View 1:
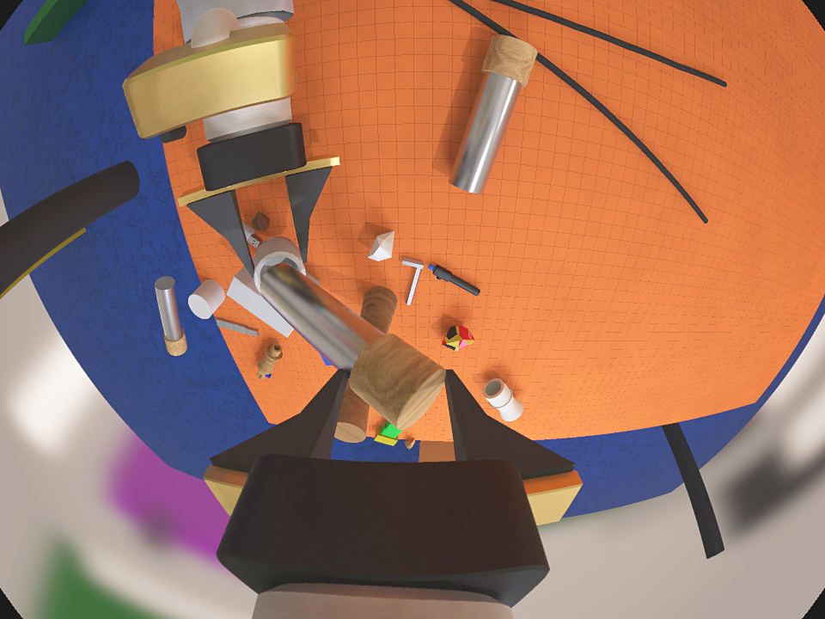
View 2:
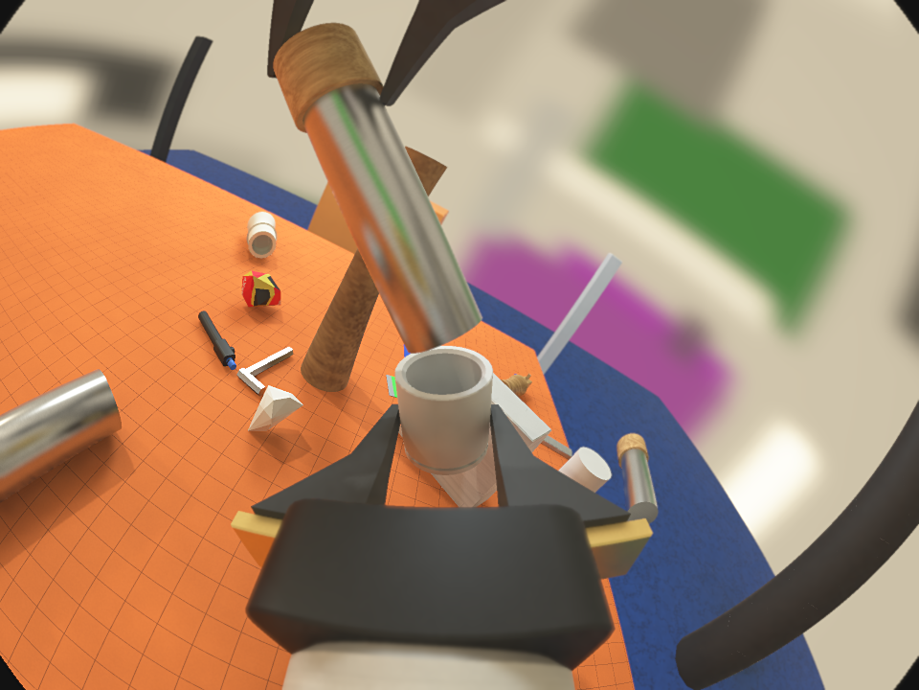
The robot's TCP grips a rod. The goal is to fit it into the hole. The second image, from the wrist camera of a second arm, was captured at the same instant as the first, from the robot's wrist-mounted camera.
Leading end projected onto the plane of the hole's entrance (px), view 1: [277, 273]
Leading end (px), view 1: [279, 283]
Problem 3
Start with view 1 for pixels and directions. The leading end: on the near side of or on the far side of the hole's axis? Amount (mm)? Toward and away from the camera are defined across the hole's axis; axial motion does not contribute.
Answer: 2.8 mm to the near side
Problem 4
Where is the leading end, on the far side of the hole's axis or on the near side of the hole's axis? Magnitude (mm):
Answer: 2.8 mm to the near side
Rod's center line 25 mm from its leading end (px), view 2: [412, 265]
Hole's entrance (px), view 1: [280, 277]
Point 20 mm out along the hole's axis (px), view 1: [281, 289]
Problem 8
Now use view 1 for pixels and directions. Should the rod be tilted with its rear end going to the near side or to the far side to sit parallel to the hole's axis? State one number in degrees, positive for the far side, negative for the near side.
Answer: -8.4
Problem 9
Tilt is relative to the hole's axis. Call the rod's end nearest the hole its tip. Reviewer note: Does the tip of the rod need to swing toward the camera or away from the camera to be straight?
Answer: The tip needs to swing 8.4° away from the camera.
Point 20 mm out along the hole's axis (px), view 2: [442, 319]
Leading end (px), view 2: [444, 333]
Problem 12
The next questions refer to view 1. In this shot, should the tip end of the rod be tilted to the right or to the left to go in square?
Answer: It should be tilted to the right.
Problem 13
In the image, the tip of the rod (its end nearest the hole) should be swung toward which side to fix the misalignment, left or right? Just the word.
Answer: right
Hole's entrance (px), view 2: [443, 369]
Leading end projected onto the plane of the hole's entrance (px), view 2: [445, 373]
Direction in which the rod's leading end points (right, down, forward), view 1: [-0.76, -0.47, 0.45]
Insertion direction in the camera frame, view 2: [0.00, 0.88, 0.48]
